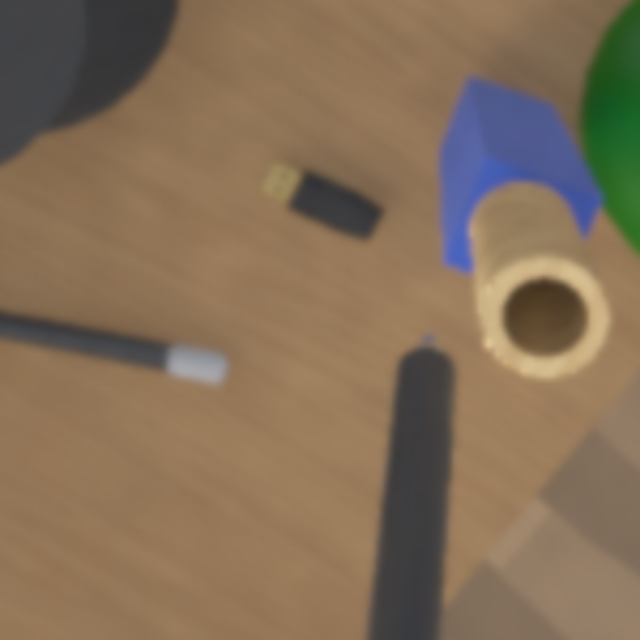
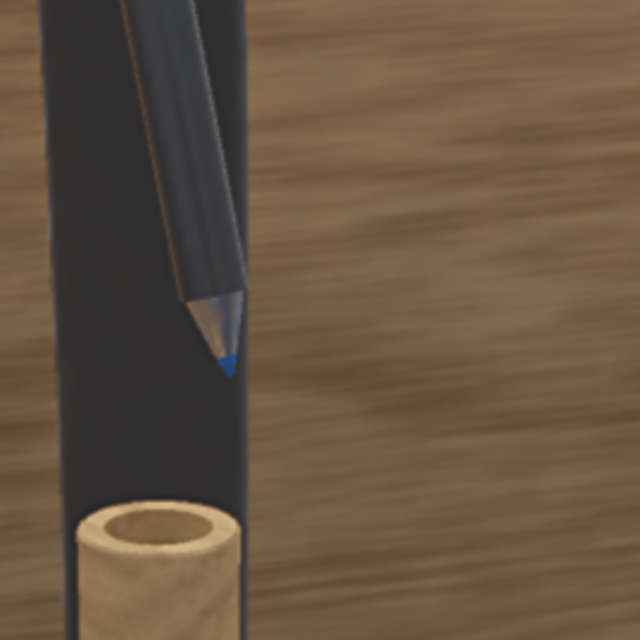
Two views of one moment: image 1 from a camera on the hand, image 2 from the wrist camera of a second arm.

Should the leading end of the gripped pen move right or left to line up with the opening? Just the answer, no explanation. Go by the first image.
Right
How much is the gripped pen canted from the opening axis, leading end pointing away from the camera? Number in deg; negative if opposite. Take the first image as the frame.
-13
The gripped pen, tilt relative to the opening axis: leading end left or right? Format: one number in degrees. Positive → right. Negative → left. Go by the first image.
+4
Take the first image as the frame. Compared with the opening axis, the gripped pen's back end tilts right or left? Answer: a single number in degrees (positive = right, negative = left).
-4
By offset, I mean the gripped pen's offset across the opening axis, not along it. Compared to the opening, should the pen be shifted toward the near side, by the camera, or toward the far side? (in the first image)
Toward the far side, 3 mm.
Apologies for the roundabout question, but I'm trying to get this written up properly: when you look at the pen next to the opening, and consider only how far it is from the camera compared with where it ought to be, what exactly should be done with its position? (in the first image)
Move it farther from the camera
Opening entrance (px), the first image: (545, 317)
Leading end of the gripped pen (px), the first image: (429, 336)
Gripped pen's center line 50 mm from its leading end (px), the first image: (408, 576)
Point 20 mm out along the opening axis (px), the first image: (555, 359)
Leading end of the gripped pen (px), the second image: (230, 375)
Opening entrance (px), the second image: (158, 526)
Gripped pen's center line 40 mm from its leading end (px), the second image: (158, 10)
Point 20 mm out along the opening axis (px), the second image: (157, 344)
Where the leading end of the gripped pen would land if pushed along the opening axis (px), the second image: (229, 487)
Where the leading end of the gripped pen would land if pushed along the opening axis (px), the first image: (429, 310)
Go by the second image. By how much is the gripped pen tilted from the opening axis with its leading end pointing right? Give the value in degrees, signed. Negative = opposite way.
+11
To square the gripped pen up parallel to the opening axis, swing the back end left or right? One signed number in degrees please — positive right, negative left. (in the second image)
+11
